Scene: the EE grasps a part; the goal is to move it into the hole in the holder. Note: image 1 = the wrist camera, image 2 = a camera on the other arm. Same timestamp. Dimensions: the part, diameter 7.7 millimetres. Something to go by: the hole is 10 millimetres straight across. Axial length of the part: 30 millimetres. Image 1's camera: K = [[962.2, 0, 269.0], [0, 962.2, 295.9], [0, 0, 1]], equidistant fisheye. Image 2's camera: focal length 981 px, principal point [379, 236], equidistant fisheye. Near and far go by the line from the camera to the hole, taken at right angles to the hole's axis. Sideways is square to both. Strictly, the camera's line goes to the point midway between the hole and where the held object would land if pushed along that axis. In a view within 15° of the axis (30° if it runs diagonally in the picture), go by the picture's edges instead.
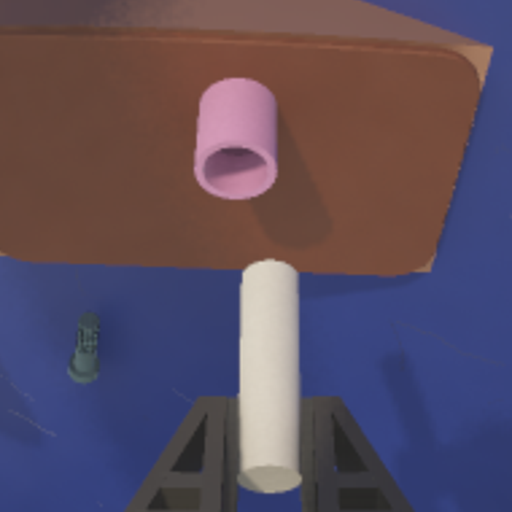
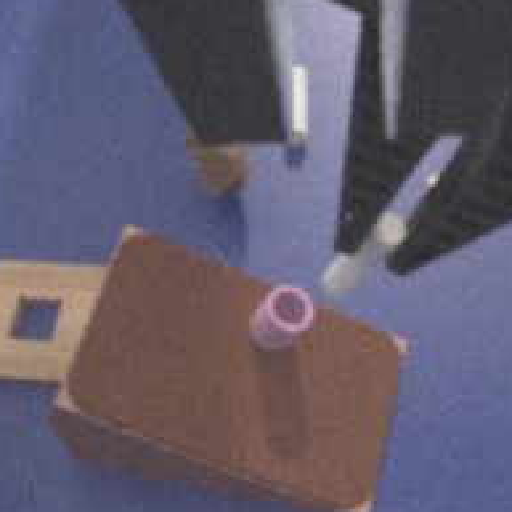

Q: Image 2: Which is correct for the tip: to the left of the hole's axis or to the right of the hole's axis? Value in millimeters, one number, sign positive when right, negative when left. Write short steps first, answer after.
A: Tip at [337, 283], hole at [290, 308]
Gap along the axis ≈ 20.3 mm
Pushed straight in, it lands at [308, 316]
Its miss has a component of 19.1 px right
Scale that way ≈ 3.83 px/mm
Offset = 19.1 / 3.83 = 5.0 mm
Answer: 5.0
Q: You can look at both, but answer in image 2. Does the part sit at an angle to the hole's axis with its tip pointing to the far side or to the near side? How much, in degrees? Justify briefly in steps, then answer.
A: If it were straight, the part would be seen about 35° from end-on
It's seen about 33° from end-on
Its rear end leans 35 - 33 = 2° to the near side, so its tip points to the far side
Answer: Far side, 2°
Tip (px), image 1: [270, 277]
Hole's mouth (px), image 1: [235, 170]
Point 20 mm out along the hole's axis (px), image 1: [231, 273]
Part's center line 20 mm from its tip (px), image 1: [269, 404]
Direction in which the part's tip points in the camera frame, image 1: [0.00, -0.81, 0.59]
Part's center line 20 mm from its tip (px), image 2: [370, 248]
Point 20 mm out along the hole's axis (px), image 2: [317, 274]
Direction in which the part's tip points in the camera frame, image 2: [-0.41, 0.44, 0.80]
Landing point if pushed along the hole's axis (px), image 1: [270, 173]
